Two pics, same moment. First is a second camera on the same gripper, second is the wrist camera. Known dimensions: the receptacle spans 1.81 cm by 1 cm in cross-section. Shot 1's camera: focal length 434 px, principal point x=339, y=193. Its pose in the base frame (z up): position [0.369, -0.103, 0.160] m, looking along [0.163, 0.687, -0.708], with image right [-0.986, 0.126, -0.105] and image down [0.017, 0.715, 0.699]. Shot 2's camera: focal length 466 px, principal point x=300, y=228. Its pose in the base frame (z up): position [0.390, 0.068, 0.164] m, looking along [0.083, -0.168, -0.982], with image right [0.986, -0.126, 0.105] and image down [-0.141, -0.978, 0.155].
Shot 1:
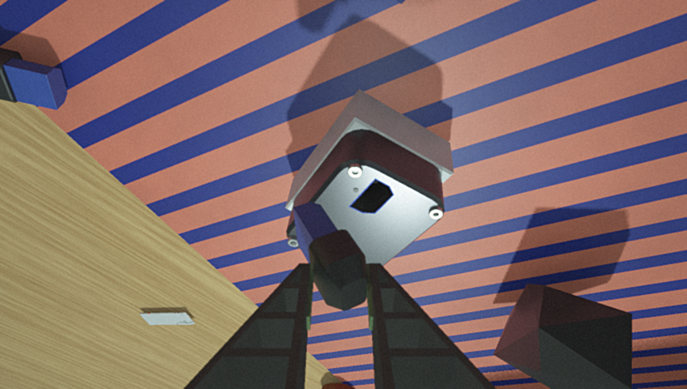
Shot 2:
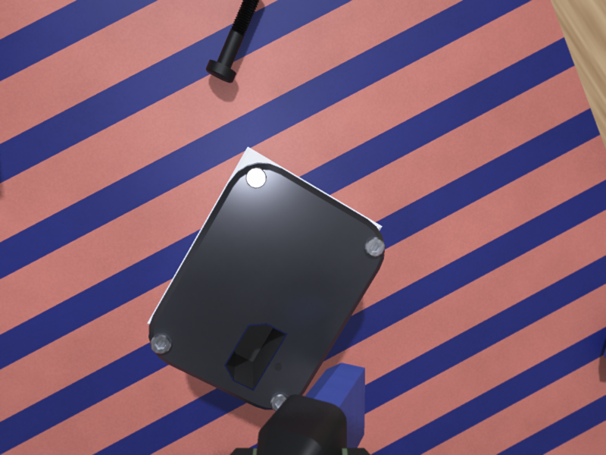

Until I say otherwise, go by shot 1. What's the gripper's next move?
Tilt the gripped power plug's tail end 31° to the left and 9° away from the viewer, pivoting on its tip. Roll it 31° clockwise, as seen from its tail end. Shift the gripped power plug 22 mm to the right and 2 mm away from the viewer. Then push it straight in.
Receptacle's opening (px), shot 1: x=373, y=198
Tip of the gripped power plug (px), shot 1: x=308, y=221
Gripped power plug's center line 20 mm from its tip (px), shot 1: x=332, y=260
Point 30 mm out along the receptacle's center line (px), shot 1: x=368, y=262
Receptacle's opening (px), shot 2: x=253, y=353
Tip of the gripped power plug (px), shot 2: x=345, y=396
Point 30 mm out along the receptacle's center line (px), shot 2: x=254, y=413
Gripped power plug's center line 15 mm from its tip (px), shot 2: x=321, y=433
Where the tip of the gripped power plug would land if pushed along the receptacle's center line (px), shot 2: x=333, y=364
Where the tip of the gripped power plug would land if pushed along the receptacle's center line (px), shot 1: x=315, y=186
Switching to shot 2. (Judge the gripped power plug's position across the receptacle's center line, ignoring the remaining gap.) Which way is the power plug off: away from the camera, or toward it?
away
